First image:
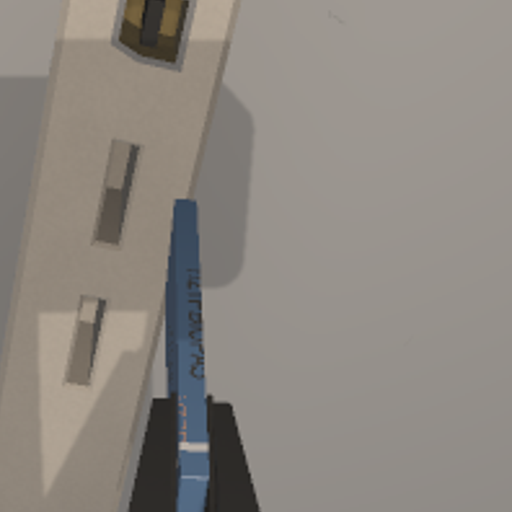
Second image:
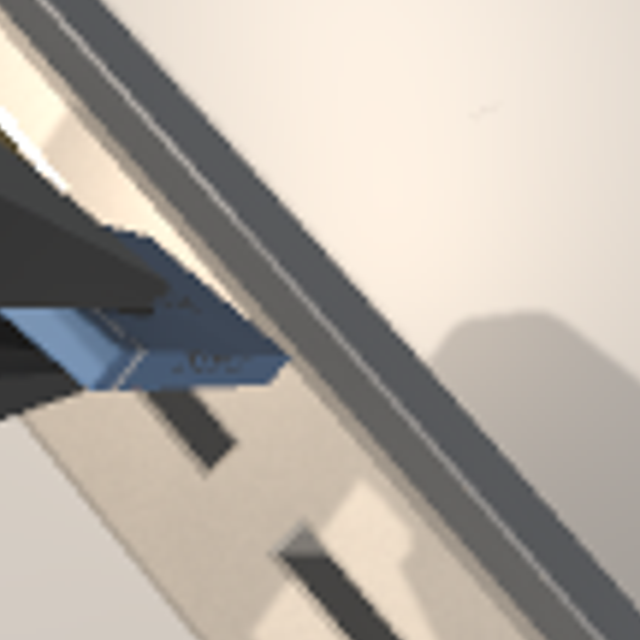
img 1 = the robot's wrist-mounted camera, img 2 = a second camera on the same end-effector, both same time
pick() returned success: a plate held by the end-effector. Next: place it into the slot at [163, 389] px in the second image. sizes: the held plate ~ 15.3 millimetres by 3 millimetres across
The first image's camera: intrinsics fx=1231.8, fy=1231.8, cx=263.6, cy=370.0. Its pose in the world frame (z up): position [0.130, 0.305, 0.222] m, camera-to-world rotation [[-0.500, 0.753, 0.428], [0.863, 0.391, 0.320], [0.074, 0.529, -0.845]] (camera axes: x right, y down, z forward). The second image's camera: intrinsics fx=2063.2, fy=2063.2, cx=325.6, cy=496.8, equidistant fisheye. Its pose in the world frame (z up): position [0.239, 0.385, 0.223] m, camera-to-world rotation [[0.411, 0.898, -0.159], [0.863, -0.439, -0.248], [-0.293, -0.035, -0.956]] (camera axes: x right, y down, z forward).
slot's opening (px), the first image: [117, 196]
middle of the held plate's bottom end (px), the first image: [180, 245]
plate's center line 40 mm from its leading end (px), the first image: [186, 450]
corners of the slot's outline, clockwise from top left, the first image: [115, 143], [139, 148], [118, 247], [95, 242]
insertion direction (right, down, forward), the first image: [-0.07, -0.53, 0.85]
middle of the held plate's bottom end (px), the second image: [209, 310]
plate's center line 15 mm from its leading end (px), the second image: [164, 304]
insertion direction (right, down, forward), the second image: [0.29, 0.04, 0.96]
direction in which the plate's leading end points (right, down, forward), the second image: [0.17, -0.06, 0.98]
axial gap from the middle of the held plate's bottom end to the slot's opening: 9.6 mm
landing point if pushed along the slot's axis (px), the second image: [248, 323]
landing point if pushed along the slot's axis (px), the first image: [179, 215]

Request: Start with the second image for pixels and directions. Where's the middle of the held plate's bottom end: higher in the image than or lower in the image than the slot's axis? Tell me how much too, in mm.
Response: higher, 7.3 mm

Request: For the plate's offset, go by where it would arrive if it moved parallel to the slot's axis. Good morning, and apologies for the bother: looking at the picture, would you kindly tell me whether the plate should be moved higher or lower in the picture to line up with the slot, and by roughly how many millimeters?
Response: Lower, by 7.3 mm

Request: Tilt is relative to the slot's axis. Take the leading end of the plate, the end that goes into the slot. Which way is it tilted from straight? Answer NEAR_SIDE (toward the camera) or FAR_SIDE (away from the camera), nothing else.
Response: FAR_SIDE

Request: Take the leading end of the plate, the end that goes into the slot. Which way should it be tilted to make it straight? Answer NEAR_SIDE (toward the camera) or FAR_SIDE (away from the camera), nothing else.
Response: NEAR_SIDE

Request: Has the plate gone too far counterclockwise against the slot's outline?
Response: Yes

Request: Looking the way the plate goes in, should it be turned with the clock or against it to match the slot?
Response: With it

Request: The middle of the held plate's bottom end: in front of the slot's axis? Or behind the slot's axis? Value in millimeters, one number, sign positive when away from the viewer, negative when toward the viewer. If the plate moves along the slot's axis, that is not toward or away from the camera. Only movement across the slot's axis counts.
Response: -5.8

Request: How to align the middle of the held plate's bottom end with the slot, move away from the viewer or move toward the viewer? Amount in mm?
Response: away, 5.8 mm

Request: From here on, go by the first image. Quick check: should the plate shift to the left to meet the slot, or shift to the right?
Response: It should shift to the left.

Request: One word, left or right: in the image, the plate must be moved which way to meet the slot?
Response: left
